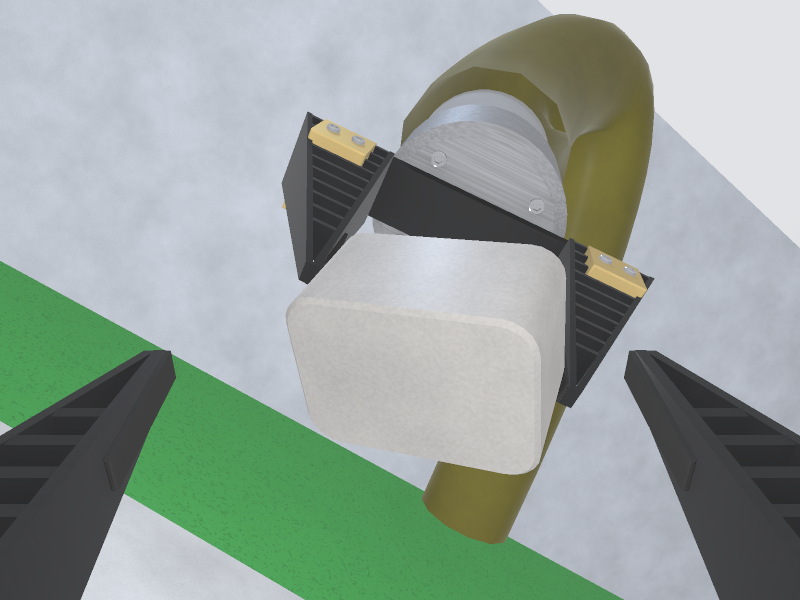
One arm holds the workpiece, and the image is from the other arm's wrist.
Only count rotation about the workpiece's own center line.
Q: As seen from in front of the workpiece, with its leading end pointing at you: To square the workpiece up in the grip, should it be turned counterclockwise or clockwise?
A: Clockwise
